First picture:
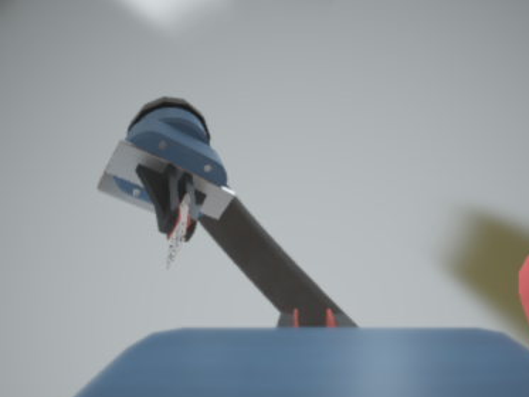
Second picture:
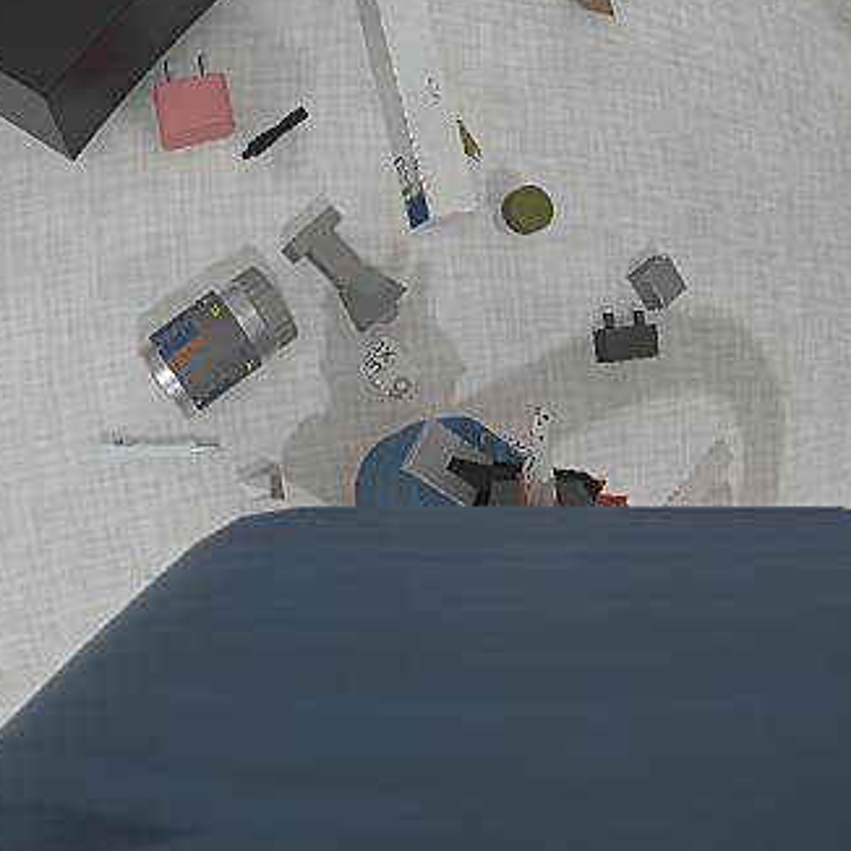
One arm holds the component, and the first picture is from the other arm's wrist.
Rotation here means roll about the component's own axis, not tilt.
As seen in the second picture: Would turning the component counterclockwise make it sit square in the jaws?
yes
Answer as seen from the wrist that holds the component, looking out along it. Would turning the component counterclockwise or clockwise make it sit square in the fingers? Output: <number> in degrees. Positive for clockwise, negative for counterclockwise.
-8.8
